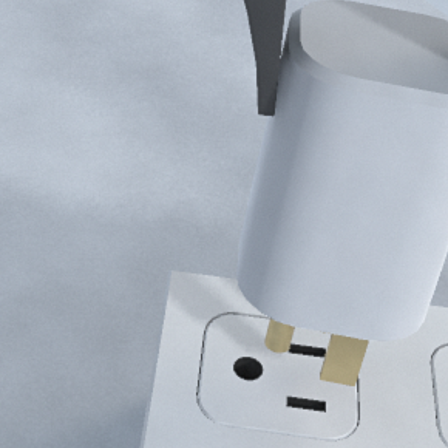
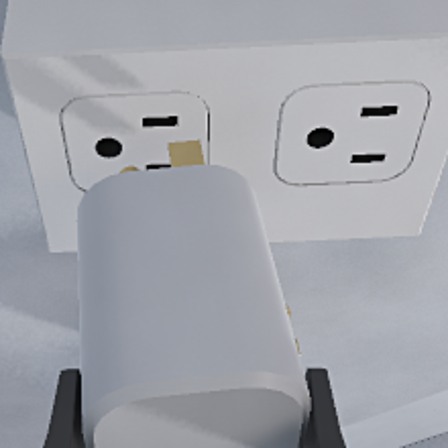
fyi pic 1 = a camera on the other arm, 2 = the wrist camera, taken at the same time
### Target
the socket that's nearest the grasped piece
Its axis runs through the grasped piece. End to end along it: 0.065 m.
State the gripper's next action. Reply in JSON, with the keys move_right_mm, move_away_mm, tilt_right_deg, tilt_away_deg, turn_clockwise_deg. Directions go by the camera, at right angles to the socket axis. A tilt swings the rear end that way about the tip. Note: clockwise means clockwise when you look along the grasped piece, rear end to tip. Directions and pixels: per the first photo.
{"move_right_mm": -4.4, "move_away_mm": -0.2, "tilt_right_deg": -3, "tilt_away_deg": -6, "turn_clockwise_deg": 0}
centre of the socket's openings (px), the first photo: (279, 372)
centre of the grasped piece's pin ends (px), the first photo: (308, 351)
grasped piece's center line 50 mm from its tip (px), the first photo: (372, 122)
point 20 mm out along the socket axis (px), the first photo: (293, 297)
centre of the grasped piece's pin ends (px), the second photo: (159, 171)
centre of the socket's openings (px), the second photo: (137, 146)
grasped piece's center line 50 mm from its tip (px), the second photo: (187, 367)
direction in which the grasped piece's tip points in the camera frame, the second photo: [-0.10, -0.73, 0.67]
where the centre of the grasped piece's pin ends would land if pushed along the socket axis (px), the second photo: (158, 147)
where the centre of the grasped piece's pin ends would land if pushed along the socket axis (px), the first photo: (302, 377)
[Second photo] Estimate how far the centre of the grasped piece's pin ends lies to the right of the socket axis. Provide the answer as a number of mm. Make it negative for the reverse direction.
4
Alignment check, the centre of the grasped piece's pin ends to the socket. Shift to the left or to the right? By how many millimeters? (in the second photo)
left, 4 mm
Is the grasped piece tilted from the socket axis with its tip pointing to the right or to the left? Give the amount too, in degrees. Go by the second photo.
left, 4 deg
